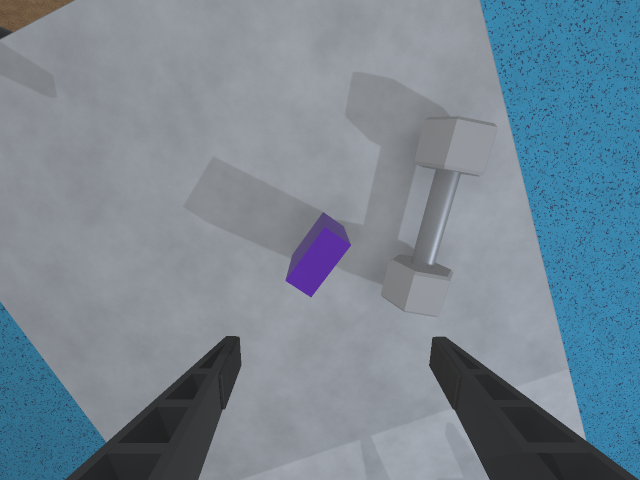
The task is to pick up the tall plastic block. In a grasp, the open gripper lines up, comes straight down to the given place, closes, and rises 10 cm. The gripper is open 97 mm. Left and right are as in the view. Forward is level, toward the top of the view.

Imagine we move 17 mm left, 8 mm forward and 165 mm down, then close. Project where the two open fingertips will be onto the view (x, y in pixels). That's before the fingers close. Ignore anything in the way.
(263, 247) and (357, 247)

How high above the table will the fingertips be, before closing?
38 mm

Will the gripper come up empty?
No

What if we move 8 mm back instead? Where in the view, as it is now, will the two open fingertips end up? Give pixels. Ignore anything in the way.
(241, 364) and (428, 364)

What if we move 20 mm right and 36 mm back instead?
(282, 408) and (461, 408)

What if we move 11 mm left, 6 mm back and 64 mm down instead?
(248, 304) and (382, 305)

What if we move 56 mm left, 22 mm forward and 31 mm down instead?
(155, 286) and (320, 287)
